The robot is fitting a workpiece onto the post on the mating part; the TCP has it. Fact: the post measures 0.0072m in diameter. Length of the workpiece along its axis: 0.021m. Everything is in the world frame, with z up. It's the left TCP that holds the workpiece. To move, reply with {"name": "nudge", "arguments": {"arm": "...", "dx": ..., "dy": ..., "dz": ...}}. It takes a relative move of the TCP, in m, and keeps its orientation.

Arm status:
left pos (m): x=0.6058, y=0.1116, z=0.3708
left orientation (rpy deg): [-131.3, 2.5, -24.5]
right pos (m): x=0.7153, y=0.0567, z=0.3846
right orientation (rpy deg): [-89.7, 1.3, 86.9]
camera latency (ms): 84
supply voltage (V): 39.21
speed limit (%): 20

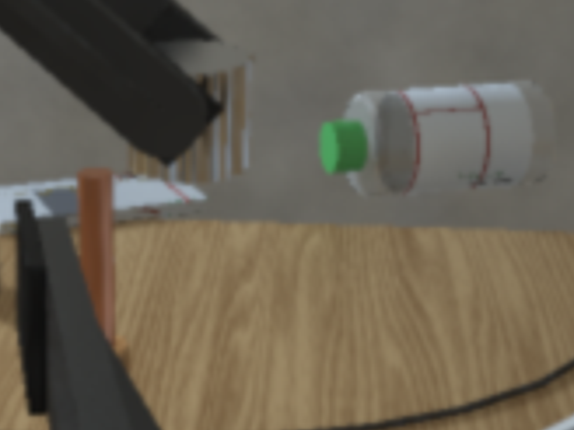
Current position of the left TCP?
x=0.6058, y=0.1116, z=0.3708

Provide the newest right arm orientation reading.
[-89.7, 1.3, 86.9]

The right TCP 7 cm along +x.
{"name": "nudge", "arguments": {"arm": "right", "dx": 0.0700, "dy": 0.0000, "dz": 0.0000}}
